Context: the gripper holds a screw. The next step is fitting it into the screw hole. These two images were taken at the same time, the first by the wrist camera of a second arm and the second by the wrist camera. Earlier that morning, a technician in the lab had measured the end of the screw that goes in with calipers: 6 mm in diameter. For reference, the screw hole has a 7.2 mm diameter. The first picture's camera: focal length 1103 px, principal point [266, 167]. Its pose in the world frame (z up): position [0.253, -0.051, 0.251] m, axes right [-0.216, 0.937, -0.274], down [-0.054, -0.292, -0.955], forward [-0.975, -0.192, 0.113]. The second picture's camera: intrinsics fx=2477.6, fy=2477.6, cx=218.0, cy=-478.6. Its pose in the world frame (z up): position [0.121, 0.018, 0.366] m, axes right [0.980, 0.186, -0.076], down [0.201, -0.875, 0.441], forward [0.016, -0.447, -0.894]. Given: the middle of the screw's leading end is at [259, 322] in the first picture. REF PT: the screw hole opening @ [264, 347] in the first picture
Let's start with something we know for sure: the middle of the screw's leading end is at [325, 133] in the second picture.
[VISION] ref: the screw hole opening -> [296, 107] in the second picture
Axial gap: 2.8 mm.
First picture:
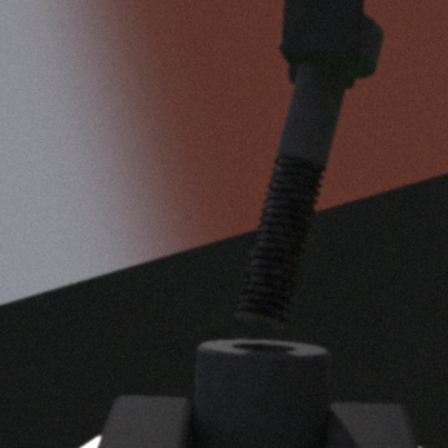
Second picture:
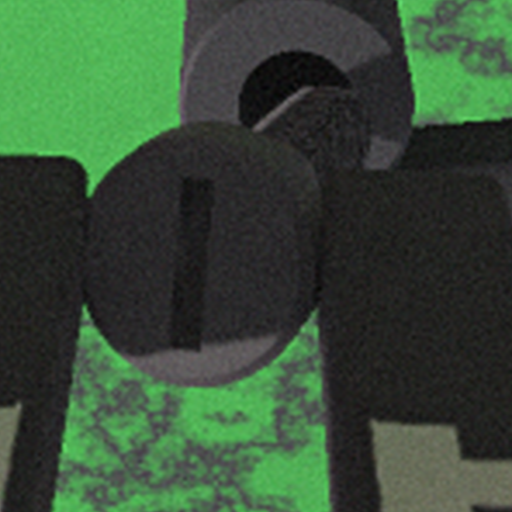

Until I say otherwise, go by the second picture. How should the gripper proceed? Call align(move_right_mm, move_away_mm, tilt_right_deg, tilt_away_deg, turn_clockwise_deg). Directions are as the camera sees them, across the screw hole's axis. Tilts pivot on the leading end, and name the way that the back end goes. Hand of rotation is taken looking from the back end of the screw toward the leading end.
align(-1.6, -0.7, 11, 13, 0)
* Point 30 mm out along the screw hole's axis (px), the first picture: [277, 73]
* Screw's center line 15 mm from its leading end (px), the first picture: [293, 191]
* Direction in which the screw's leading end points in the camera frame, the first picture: [-0.25, 0.94, -0.24]
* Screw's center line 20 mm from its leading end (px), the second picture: [259, 197]
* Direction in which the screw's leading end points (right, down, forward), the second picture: [0.21, 0.07, 0.97]
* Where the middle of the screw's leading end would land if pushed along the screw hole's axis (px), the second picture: [323, 116]
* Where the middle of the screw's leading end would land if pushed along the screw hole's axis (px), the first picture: [258, 348]
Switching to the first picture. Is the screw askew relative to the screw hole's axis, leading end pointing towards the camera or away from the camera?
Towards
